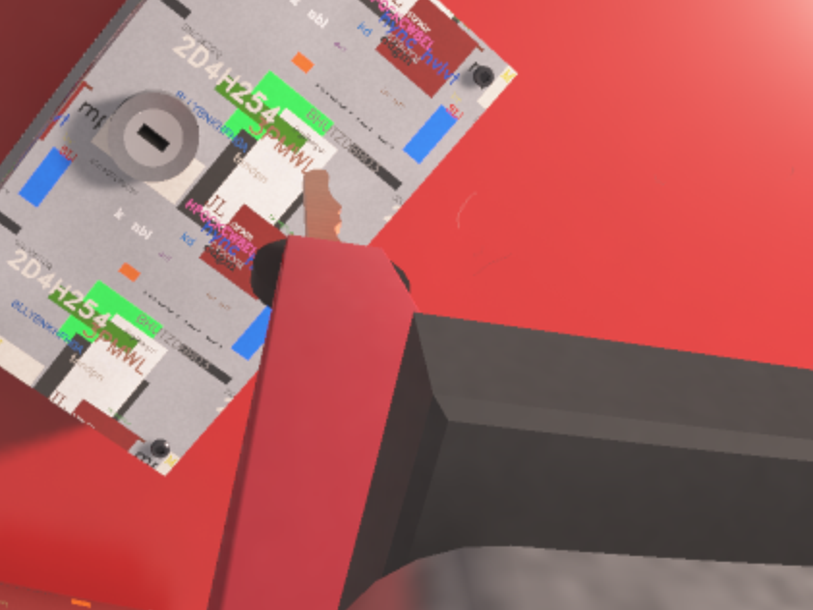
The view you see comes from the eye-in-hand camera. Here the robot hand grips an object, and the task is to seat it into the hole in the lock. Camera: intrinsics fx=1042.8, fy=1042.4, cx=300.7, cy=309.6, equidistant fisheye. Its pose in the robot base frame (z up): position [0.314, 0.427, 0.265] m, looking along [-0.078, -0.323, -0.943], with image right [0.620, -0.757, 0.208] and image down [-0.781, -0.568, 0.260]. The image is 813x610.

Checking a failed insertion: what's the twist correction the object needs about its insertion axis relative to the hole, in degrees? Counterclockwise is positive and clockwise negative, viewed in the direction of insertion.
-31°

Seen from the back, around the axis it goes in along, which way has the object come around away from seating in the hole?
Counterclockwise

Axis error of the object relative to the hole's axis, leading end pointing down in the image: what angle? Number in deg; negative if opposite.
-6

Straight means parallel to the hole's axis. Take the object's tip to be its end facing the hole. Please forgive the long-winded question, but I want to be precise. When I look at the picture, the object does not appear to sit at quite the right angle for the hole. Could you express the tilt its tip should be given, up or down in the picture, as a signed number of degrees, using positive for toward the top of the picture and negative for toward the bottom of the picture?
-6°

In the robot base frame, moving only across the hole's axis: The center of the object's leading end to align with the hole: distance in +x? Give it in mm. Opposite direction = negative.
-18

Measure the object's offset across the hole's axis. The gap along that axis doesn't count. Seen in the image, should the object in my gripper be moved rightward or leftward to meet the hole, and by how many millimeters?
Leftward, 30 mm

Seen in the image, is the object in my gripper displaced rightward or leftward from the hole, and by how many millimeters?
Rightward, 30 mm

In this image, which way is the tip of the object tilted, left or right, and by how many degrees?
Right, 6 degrees

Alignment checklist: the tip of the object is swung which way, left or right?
right

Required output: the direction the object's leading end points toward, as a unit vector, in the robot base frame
[0.28, -0.01, -0.96]

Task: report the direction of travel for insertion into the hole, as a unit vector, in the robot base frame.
[0.14, 0.00, -0.99]

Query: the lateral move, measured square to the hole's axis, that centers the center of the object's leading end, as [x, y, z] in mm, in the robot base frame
[-18.4, 23.7, -2.6]

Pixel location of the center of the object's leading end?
[319, 174]

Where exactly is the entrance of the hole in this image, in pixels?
[153, 137]

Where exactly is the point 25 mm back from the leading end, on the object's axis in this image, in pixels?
[325, 229]

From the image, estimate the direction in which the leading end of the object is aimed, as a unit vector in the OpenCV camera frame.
[-0.02, -0.46, 0.89]

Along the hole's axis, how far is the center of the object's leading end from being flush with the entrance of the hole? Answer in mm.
Unclear when looking along the axis: probably 15 to 37 mm. A look from the side would settle it.

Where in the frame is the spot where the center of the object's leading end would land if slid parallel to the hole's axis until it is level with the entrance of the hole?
[300, 138]

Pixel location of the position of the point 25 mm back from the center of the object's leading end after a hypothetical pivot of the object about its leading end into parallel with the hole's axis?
[341, 213]
